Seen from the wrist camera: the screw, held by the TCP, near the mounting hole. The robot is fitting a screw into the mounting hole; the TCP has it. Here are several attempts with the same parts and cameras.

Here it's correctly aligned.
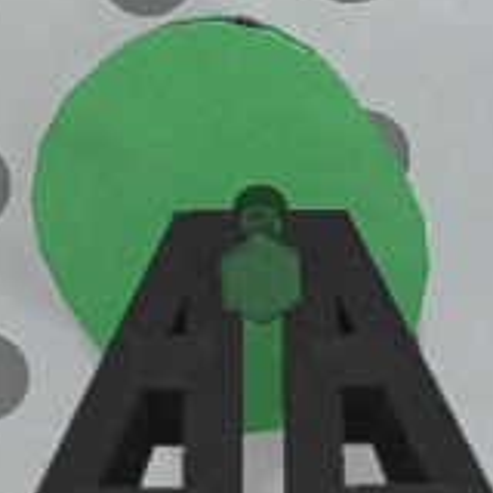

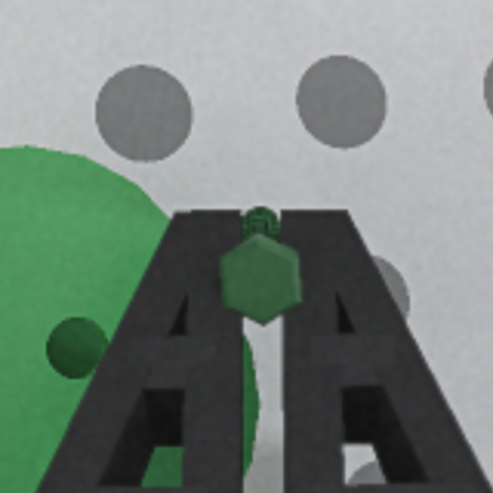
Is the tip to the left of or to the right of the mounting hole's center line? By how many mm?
12.9 mm right
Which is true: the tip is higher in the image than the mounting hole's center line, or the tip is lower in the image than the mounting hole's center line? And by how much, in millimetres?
8.8 mm higher
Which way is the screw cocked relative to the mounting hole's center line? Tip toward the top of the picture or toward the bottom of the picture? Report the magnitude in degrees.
17 degrees up
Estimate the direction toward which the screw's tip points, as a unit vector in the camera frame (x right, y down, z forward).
[-0.01, -0.16, 0.99]

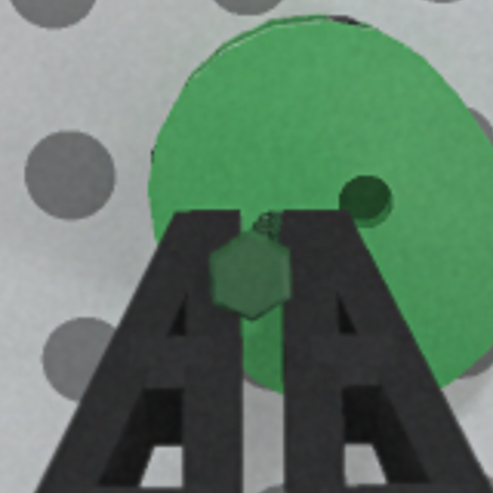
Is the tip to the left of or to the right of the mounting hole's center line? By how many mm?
7.4 mm left
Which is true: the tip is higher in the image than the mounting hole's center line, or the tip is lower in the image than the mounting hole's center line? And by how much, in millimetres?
0.2 mm lower
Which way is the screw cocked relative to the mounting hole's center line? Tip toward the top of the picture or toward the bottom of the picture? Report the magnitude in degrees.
2 degrees down
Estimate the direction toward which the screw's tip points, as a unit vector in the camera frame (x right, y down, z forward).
[0.08, -0.12, 0.99]

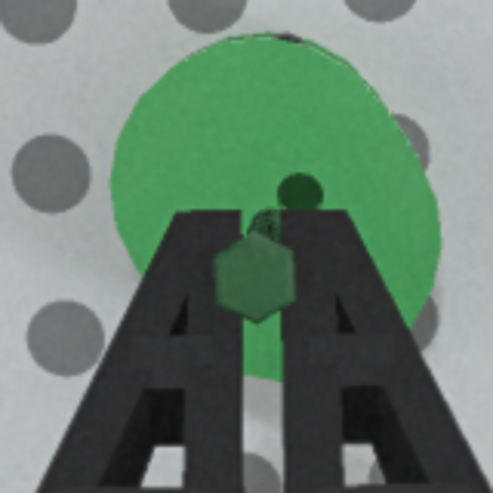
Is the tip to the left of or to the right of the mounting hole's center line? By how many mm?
1.8 mm left
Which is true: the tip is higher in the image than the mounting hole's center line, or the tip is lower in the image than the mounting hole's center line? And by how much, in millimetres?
2.0 mm higher
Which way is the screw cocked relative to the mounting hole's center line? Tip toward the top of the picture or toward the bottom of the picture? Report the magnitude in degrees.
0 degrees
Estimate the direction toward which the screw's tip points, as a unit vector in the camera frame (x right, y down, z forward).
[0.05, -0.14, 0.99]

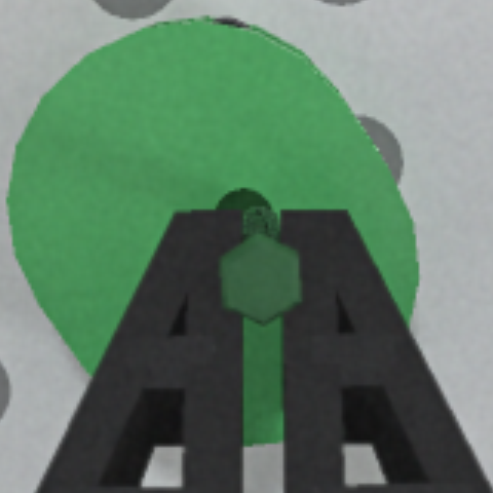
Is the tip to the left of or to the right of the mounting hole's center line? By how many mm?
1.2 mm right
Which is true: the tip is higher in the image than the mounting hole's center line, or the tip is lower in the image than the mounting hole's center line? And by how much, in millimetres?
0.3 mm lower
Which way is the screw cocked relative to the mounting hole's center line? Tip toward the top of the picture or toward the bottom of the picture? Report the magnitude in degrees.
1 degree up
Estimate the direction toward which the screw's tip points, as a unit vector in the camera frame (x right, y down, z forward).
[-0.01, -0.16, 0.99]

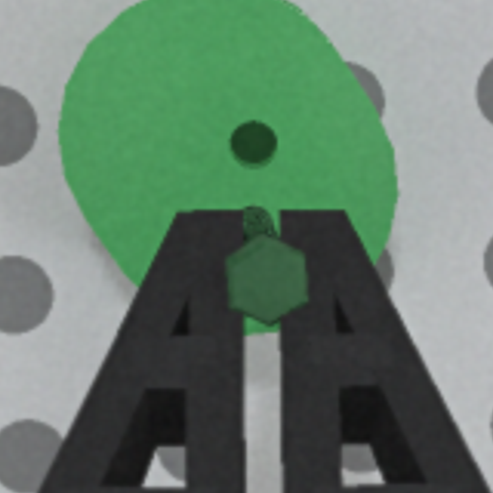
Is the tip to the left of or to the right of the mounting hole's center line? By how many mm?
0.0 mm
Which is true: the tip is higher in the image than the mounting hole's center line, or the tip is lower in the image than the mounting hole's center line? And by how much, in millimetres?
2.3 mm lower
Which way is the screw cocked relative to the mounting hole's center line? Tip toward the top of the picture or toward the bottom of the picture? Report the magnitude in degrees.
0 degrees
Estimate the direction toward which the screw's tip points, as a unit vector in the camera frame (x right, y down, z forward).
[-0.06, -0.16, 0.98]

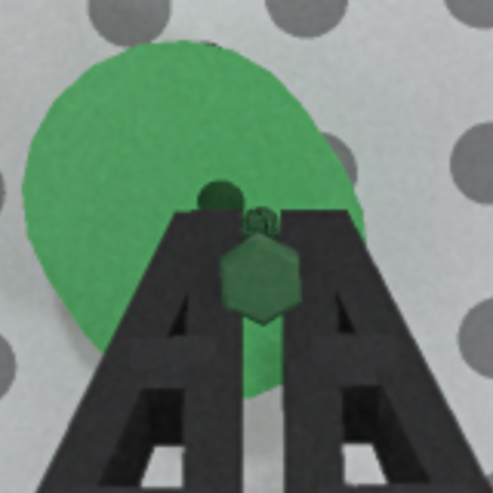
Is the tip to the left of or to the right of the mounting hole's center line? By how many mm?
3.5 mm right
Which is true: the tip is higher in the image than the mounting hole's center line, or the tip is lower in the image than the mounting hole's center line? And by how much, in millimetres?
0.2 mm higher
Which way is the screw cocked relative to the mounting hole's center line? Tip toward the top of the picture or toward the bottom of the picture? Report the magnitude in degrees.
6 degrees up
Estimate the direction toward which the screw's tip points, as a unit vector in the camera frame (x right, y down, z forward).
[-0.01, -0.16, 0.99]

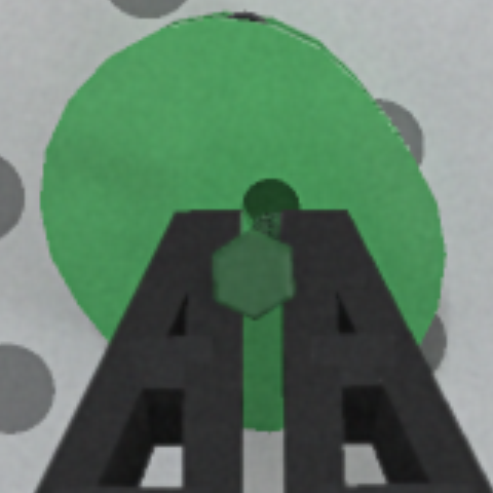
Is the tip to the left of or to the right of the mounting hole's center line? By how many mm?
0.2 mm right
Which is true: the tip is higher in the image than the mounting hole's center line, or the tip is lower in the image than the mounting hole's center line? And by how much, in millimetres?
1.1 mm lower
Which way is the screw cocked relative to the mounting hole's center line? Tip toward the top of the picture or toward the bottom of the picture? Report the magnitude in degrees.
2 degrees down
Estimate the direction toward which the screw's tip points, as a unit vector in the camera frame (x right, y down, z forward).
[0.07, -0.11, 0.99]
